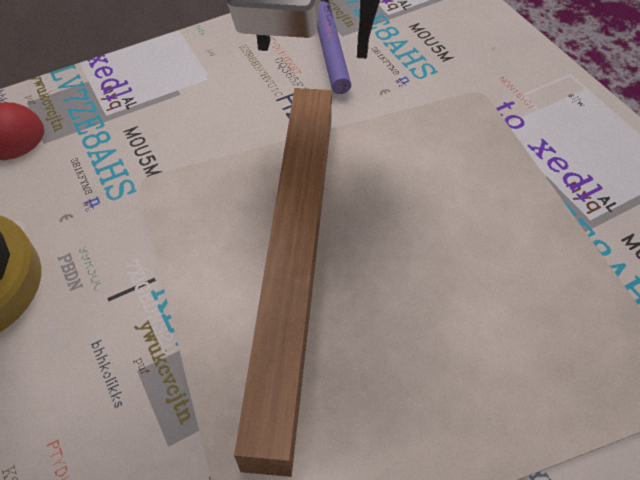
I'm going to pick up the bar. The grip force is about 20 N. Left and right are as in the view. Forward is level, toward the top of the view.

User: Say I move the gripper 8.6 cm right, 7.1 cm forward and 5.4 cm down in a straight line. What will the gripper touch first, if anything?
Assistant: Nothing
